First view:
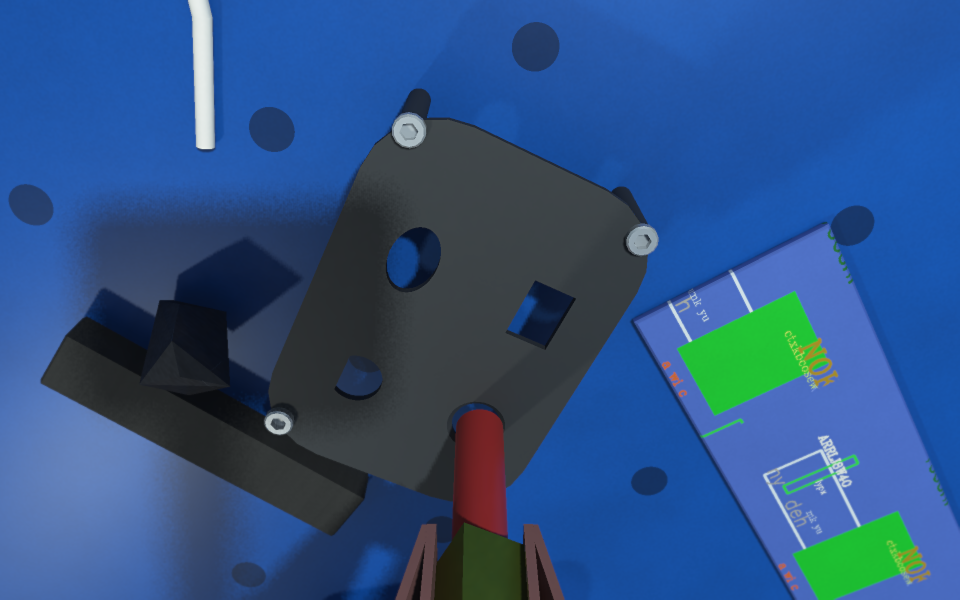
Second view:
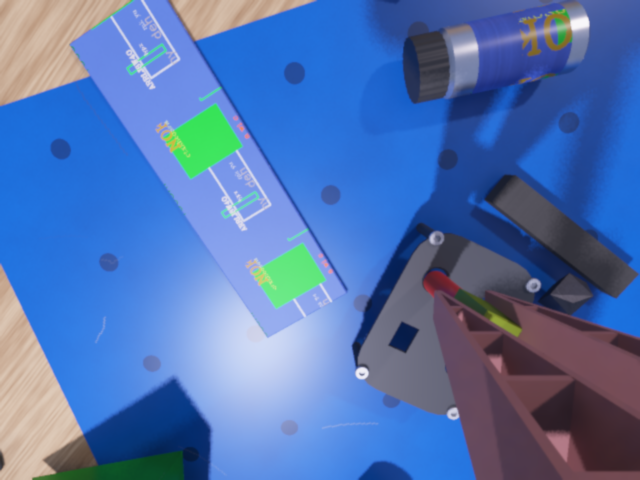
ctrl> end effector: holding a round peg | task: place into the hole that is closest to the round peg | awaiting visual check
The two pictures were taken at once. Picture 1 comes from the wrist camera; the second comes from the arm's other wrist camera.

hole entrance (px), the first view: (475, 426)
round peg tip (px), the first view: (479, 428)
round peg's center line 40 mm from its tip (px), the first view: (479, 571)
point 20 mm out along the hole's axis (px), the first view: (475, 485)
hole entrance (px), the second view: (436, 280)
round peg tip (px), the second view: (435, 282)
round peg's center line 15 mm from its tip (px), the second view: (446, 292)
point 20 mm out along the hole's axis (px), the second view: (451, 296)
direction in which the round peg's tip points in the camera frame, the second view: [0.00, -0.16, 0.99]
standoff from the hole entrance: 1 mm
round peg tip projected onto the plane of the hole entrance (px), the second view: (434, 281)
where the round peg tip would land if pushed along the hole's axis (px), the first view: (479, 424)
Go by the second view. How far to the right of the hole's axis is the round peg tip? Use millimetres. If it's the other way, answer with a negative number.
-1
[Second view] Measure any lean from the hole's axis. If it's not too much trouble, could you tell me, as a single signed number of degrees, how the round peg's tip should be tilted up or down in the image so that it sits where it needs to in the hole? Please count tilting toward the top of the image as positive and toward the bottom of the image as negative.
+3°
